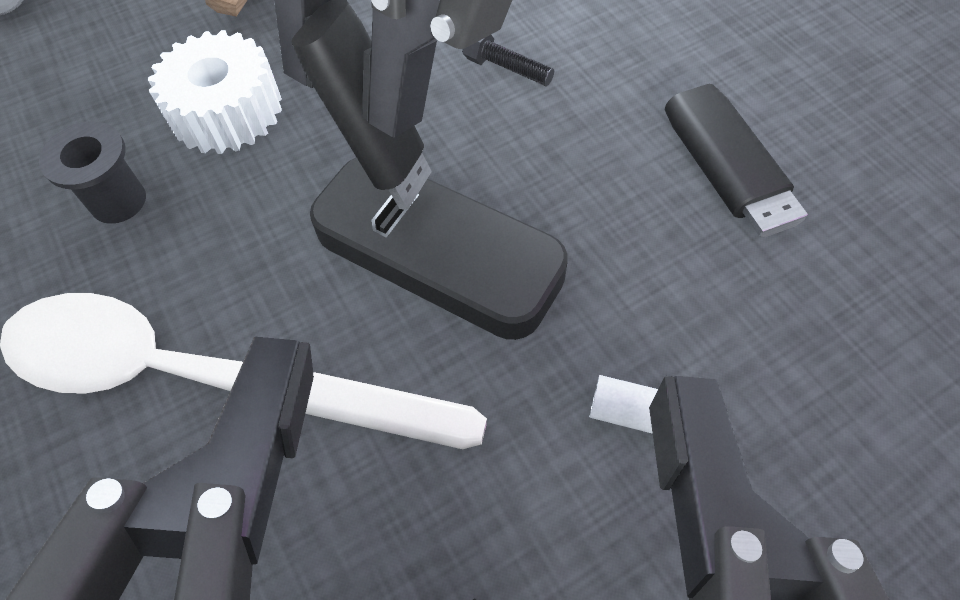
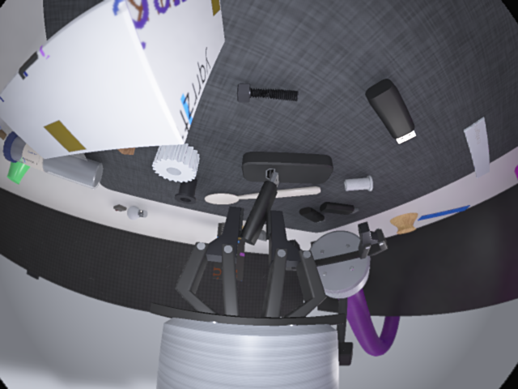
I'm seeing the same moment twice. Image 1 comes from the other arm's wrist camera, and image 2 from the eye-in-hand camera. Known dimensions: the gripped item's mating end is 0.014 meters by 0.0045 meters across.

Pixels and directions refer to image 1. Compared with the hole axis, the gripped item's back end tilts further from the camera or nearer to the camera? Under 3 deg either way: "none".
Further

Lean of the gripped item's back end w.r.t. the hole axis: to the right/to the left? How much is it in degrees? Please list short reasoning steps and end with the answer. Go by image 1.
Tip at [413, 190]
50 mm back along its center line: [321, 24]
If it were straight, that would be at [387, 39]
The difference has a component of 62.9 px to the left
At about 4.81 px/mm, that's 62.9 / 4.81 = 13.1 mm
Its back end leans asin(13.1 / 50) = 15° that way, so its tip points to the right
So: Left, 15 deg

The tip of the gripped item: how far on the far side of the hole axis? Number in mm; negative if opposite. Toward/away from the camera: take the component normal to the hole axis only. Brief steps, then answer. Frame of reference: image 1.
Image 1: tip at [413, 190], hole at [392, 210]
Image 2: tip at [275, 176], hole at [270, 174]
Let g be the gap along the axis, d the offset away from image 1's camera, and s the offset to the right in image 1
s ≈ 6.4 mm
In image 1 it looks 4.1 mm out along the axis: 0.6 g + 0.8 d - 0.02 s = 4.1
In image 2 it looks 1.9 mm out along the axis: 0.86 g - 0.38 d - 0.33 s = 1.9
Solving: g = 5.3 mm, d = 1.3 mm
So: 1.3

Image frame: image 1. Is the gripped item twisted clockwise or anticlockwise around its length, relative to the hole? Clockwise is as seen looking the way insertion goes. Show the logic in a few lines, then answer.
Across its tip, its midline runs from [401, 209] to [425, 171]
Matched to the hole, that would run from [399, 209] to [427, 171]
So it's rolled about 7° anticlockwise
So: Anticlockwise

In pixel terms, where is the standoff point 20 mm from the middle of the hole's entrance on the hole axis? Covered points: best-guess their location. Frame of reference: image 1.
[382, 162]

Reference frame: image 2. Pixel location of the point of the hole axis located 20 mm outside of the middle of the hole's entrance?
[269, 198]

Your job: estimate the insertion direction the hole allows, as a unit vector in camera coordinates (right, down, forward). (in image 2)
[0.05, -0.91, 0.42]

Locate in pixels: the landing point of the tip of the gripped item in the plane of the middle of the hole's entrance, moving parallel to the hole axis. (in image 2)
[275, 170]

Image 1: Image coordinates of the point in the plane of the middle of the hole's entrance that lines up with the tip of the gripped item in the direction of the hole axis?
[415, 202]
